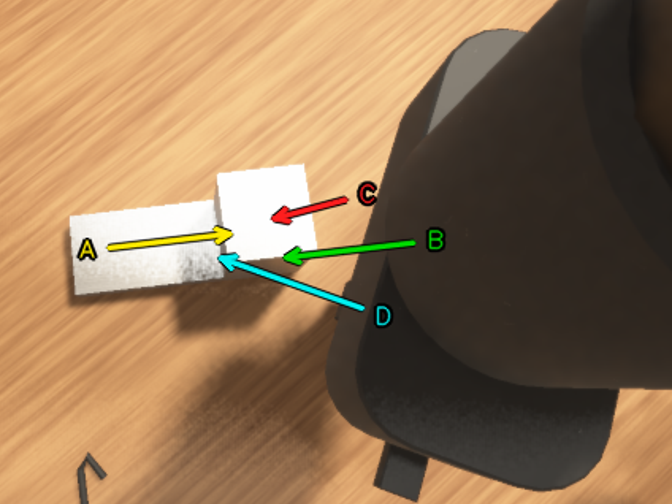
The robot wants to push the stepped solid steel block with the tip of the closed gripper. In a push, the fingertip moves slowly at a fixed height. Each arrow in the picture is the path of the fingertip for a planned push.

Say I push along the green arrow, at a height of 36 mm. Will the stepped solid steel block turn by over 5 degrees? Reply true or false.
true

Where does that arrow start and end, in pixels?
From (413, 242) to (286, 257)
